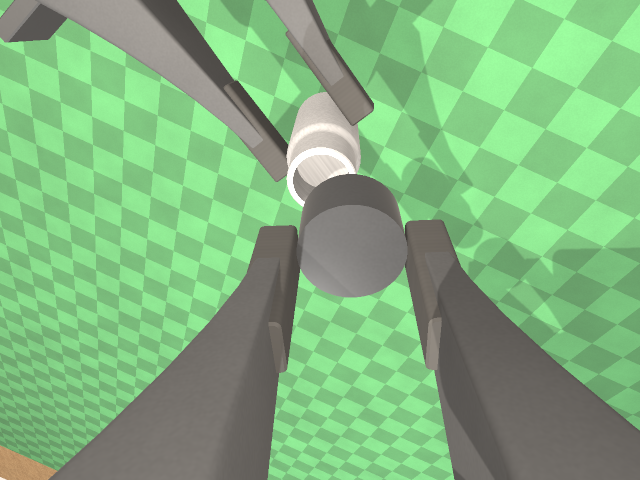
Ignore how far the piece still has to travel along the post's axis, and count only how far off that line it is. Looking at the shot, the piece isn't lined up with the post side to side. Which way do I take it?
Left

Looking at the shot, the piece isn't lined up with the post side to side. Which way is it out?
Right

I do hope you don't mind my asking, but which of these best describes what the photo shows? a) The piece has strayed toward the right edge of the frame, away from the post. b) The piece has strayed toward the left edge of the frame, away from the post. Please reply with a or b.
a

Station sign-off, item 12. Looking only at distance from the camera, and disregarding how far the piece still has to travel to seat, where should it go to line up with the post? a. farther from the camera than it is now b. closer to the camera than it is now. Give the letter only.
b
